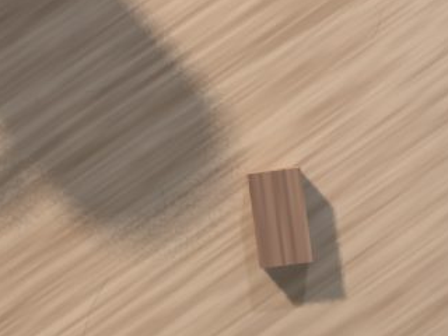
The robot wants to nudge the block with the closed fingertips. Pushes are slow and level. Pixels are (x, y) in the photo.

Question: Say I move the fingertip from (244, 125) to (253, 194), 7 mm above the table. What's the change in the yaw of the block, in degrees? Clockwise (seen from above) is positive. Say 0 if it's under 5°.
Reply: -34

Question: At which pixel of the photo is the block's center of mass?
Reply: (278, 216)

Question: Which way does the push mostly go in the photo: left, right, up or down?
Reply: down
